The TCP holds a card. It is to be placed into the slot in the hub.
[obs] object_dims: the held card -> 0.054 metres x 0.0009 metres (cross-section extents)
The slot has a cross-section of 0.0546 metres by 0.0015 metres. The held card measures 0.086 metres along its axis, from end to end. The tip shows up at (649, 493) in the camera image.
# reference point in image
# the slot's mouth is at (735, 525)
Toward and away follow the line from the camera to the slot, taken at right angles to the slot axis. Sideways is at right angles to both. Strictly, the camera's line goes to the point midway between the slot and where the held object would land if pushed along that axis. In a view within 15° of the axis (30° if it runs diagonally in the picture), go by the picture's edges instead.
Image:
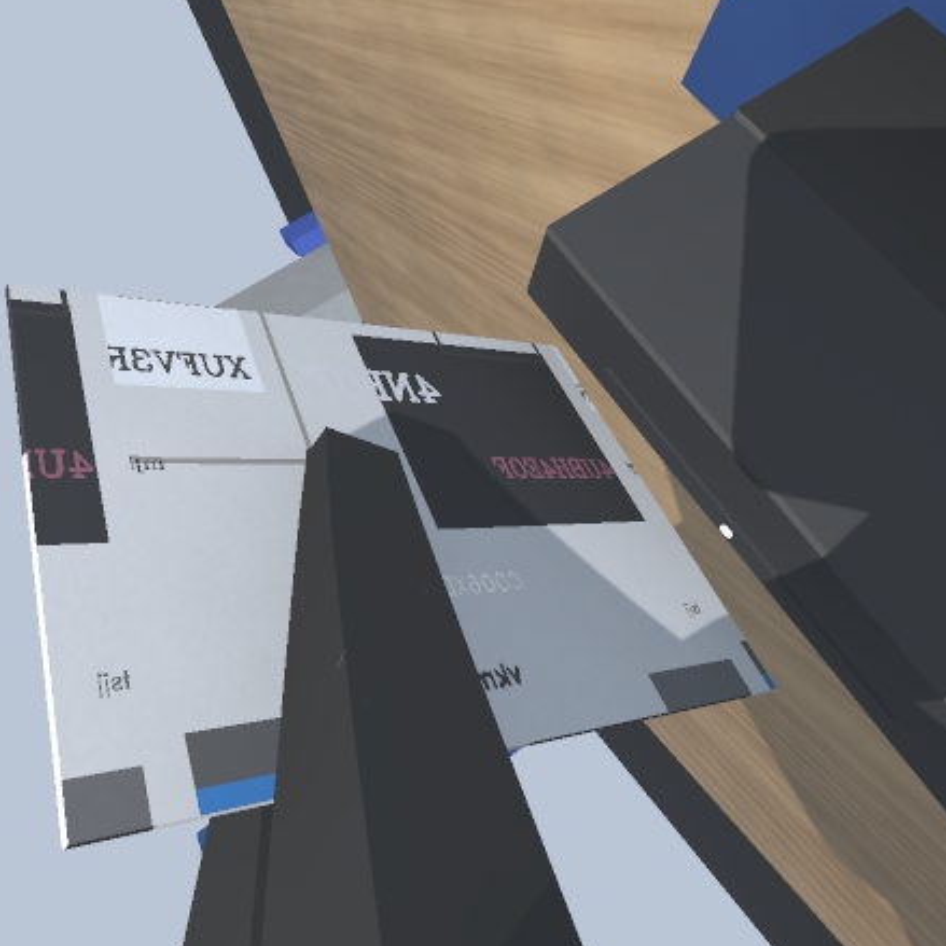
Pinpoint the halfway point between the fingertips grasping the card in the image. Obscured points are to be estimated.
(337, 464)

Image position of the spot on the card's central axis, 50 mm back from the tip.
(358, 498)

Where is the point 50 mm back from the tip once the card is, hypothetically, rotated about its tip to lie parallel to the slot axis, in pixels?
(345, 704)

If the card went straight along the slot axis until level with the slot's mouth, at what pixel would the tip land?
(689, 465)

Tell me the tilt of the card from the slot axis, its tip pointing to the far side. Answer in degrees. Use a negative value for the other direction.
+38

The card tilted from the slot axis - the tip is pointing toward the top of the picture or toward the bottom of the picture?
down

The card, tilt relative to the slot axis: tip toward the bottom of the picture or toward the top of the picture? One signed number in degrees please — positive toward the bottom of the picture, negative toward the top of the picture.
+18

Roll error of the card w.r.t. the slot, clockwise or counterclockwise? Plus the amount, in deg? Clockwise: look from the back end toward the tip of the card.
counterclockwise, 11°

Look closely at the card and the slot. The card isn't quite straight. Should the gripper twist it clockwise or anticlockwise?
clockwise

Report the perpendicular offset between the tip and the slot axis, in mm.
9.5 mm
